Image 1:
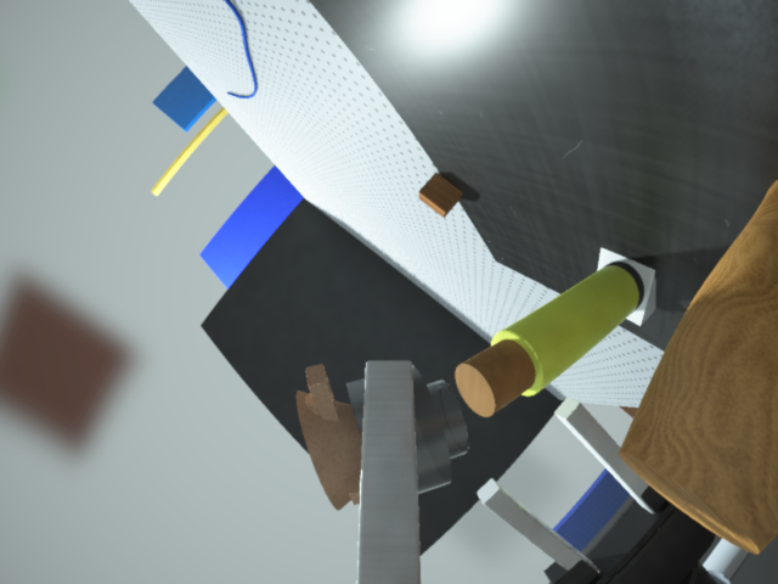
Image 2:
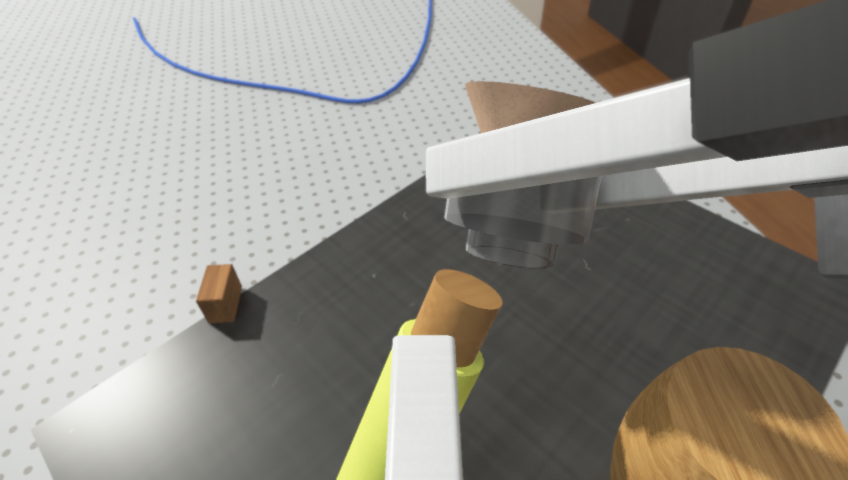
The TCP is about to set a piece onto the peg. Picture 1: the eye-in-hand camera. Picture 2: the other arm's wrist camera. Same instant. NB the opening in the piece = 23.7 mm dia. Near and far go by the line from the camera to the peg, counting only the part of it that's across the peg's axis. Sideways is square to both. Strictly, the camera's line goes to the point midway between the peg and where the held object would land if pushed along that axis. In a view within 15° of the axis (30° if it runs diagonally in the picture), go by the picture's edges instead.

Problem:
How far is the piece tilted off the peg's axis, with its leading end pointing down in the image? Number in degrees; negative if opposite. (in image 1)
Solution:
12.8
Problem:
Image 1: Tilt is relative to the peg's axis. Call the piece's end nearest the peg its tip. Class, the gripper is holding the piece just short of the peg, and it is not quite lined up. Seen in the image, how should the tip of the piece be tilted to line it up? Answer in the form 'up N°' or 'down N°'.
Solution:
up 12.8°
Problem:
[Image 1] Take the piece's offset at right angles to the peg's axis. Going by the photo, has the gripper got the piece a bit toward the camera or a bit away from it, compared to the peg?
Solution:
A bit toward the camera, 5.9 mm.
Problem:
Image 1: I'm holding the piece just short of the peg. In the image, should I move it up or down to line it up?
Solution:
up
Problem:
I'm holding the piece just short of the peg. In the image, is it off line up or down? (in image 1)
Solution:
down
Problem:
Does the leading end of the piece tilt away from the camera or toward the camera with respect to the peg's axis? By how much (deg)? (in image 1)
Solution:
toward, 9.7 degrees
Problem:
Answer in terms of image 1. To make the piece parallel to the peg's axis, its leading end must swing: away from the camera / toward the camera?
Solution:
away
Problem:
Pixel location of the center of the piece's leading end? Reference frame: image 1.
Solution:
(453, 416)
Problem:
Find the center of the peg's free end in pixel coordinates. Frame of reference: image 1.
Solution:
(474, 390)
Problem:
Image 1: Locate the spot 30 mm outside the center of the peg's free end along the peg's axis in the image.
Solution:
(409, 429)
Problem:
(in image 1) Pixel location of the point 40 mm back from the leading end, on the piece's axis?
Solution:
(342, 449)
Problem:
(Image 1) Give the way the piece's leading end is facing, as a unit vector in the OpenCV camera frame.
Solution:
[0.96, -0.24, 0.16]
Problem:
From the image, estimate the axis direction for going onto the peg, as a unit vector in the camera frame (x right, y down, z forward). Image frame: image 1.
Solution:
[0.85, -0.35, 0.40]
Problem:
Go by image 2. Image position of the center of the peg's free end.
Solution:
(468, 288)
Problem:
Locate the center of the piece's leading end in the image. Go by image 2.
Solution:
(509, 256)
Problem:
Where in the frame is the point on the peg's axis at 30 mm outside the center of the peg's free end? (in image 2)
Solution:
(507, 205)
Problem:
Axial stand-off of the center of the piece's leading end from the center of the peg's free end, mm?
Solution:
15.7 mm
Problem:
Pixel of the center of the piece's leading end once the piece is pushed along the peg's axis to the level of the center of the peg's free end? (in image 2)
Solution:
(489, 298)
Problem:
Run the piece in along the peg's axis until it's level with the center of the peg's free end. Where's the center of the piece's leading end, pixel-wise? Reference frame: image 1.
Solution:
(486, 395)
